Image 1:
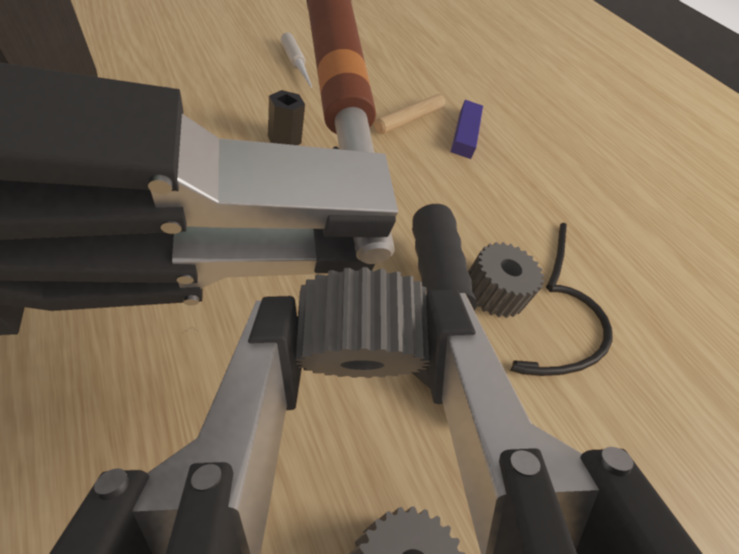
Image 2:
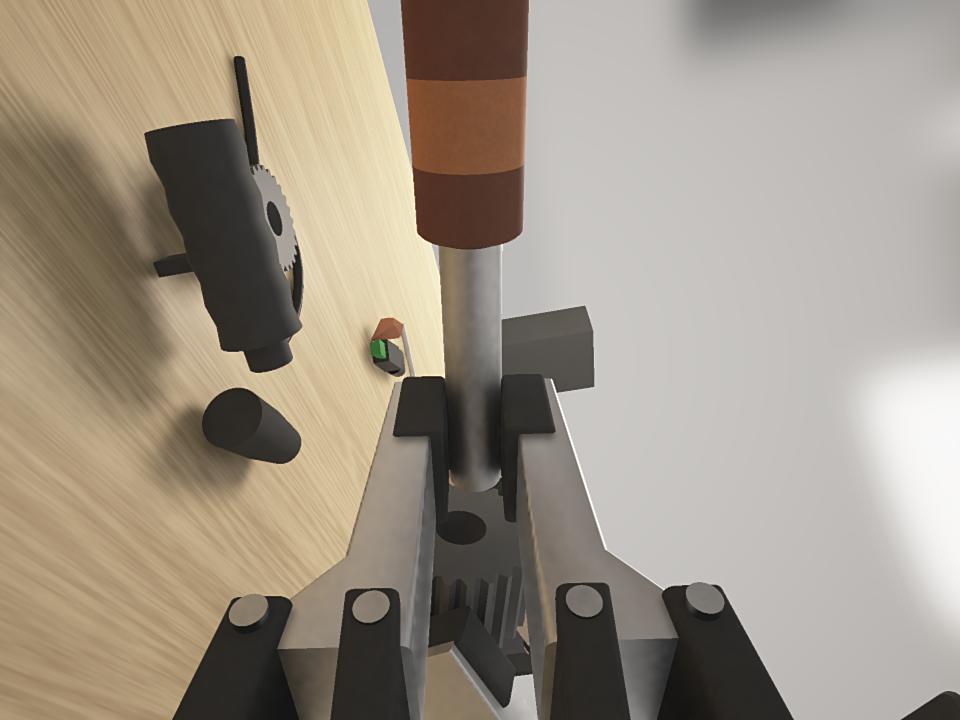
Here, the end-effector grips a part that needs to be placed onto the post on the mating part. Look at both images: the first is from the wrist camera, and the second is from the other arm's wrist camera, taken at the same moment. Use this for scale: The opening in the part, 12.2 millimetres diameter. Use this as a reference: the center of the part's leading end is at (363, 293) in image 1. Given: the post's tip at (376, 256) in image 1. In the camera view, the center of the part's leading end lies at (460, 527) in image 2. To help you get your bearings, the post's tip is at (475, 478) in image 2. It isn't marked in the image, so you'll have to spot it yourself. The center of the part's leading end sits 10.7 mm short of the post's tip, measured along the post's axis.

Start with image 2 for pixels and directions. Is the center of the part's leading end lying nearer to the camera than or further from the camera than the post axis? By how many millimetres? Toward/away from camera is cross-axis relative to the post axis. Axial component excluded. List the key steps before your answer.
Image 2: leading end at (460, 527), post at (475, 478)
Image 1: leading end at (363, 293), post at (376, 256)
Let g be the gap along the axis, d the offset away from image 2's camera, and s the offset to the right in image 2
s ≈ -3.8 mm
In image 2 it looks 11.1 mm out along the axis: 0.74 g - 0.67 d - 0.01 s = 11.1
In image 1 it looks 10.2 mm out along the axis: 0.87 g + 0.18 d - 0.46 s = 10.2
Solving: g = 10.7 mm, d = -4.7 mm
So: 4.7 mm nearer
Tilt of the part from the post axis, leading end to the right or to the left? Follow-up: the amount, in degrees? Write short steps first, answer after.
Leading end at (460, 527)
20 mm back along its center line: (454, 592)
If it were straight, that would be at (463, 583)
The difference has a component of 8.5 px to the left
At about 3.99 px/mm, that's 8.5 / 3.99 = 2.1 mm
Its tail end leans asin(2.1 / 20) = 6° that way, so its leading end points to the right
So: 6° right
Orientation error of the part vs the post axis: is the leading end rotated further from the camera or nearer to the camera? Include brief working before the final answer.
Leading end at (460, 527)
20 mm back along its center line: (454, 592)
If it were straight, that would be at (463, 583)
The difference has a component of 9.0 px nearer to the camera
At about 3.4 px/mm, that's 9.0 / 3.4 = 2.6 mm
Its tail end leans asin(2.6 / 20) = 7° that way, so its leading end points further from the camera
So: further
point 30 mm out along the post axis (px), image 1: (393, 351)
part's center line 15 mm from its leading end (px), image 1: (362, 344)
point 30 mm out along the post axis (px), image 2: (477, 565)
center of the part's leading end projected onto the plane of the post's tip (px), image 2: (459, 493)
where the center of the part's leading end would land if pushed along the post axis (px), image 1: (358, 262)
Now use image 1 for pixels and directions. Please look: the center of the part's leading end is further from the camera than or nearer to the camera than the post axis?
further
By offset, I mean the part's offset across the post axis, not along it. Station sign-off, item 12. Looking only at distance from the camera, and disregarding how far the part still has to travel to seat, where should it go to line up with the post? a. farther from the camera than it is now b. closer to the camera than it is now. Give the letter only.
b
